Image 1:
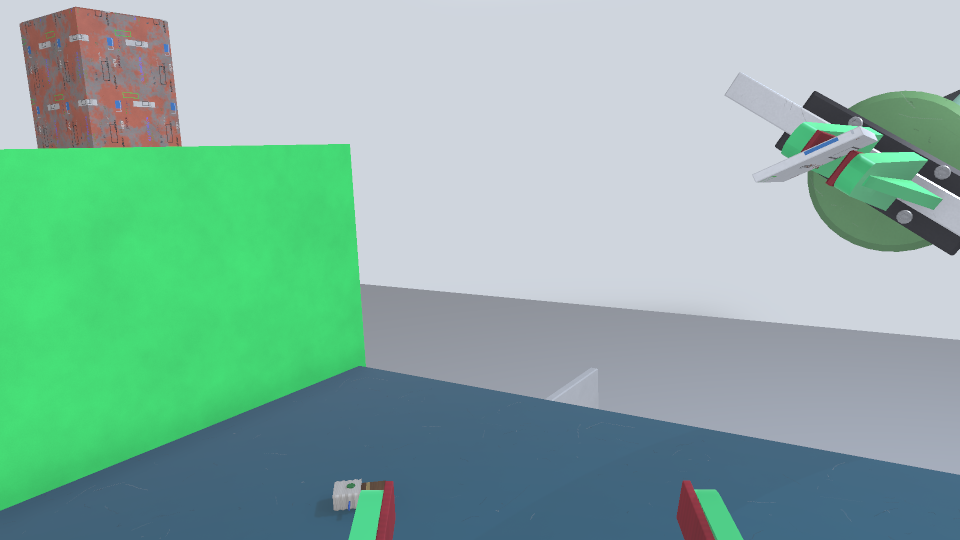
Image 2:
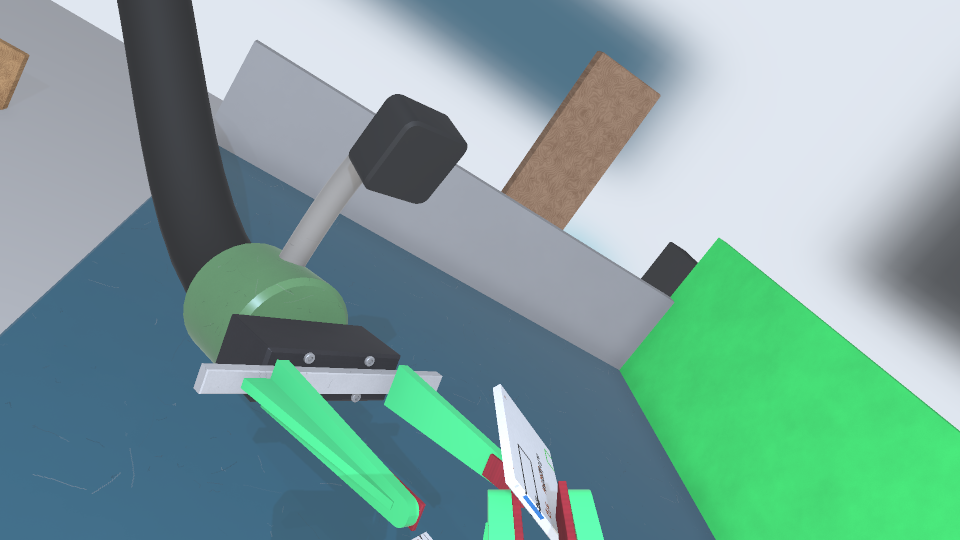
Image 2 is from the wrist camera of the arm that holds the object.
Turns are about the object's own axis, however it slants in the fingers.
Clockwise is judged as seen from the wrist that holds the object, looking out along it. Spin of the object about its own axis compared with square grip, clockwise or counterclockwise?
Counterclockwise
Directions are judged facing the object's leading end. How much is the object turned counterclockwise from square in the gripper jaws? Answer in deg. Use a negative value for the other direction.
-32
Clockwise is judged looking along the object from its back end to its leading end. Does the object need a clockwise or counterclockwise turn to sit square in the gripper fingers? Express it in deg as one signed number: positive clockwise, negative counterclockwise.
32
